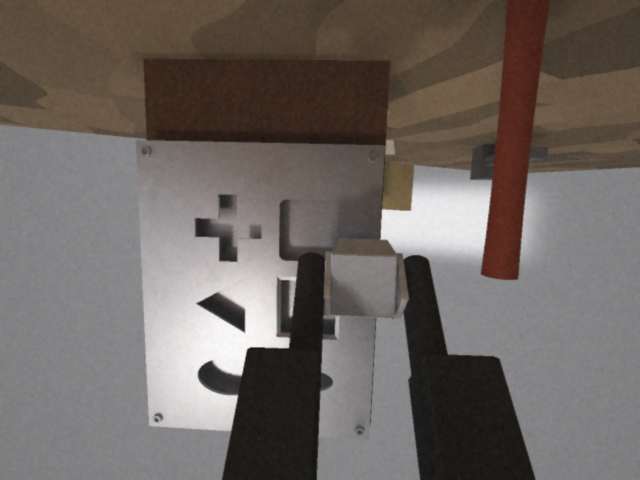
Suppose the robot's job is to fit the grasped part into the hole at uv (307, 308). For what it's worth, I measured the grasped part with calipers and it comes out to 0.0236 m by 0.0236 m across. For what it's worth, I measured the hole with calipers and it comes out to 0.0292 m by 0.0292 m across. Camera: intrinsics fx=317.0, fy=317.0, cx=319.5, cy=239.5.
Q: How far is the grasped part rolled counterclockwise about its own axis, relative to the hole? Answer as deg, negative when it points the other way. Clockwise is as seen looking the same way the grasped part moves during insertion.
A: +1
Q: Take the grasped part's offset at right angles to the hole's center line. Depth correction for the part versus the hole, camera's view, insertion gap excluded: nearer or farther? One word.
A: farther
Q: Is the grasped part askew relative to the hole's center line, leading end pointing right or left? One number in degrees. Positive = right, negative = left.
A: +4
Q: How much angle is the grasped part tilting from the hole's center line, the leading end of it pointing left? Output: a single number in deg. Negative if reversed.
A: -4
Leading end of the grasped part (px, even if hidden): (362, 262)
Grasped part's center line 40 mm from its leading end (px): (362, 283)
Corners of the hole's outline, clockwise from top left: (280, 280), (336, 282), (334, 336), (279, 333)
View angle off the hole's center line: 20°
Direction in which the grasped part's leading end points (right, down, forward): [0.13, -0.13, 0.98]
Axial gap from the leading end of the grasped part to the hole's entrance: 3.2 mm
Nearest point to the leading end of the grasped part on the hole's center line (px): (307, 310)
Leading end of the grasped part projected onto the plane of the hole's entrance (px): (361, 260)
